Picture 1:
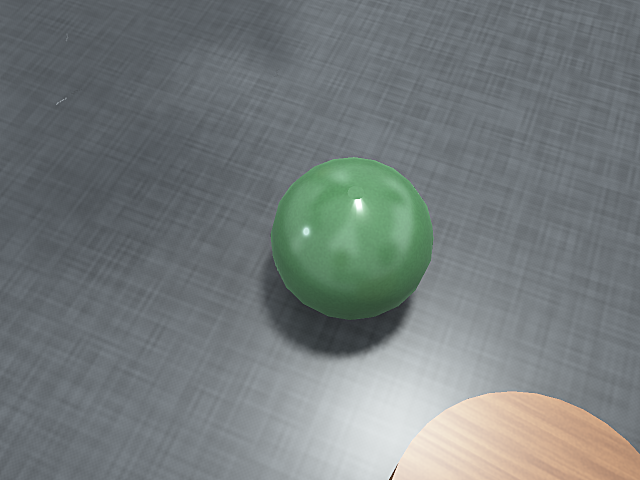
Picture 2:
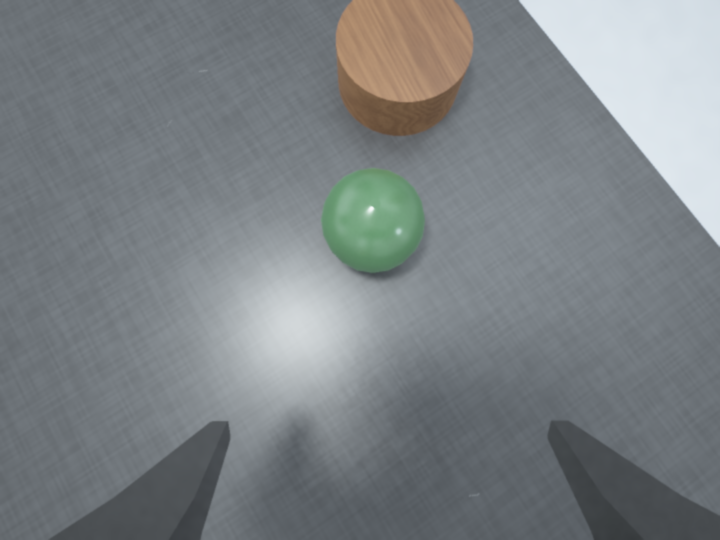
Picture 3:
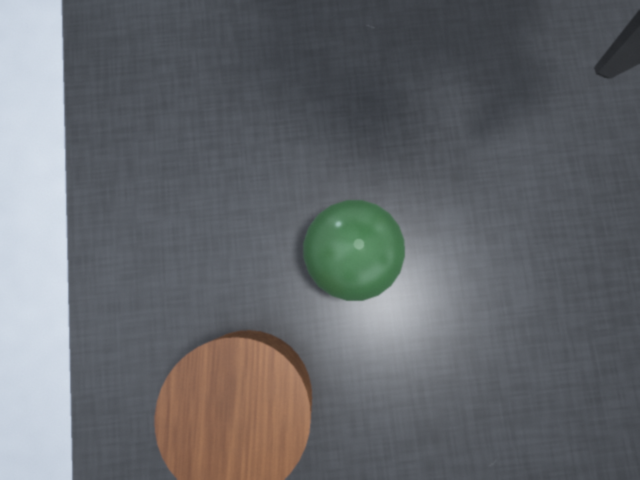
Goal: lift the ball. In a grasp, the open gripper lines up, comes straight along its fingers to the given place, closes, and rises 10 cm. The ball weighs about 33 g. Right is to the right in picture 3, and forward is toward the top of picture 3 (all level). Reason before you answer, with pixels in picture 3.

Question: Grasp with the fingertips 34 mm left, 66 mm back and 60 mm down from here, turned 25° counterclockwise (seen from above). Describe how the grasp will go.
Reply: Open fingertips: (258, 234) and (450, 238)
Their height above the table: 24 mm
Way in: clear.
The fingers overlap it by 19 mm from their tips.
Width at the pads: 45 mm
Once gripped, the pads press on it about 15° from head-on.
Weight: about 33 g
Center of mass: (353, 250)
The pads can hold that.
Answer: It's held firmly, and lifts cleanly.
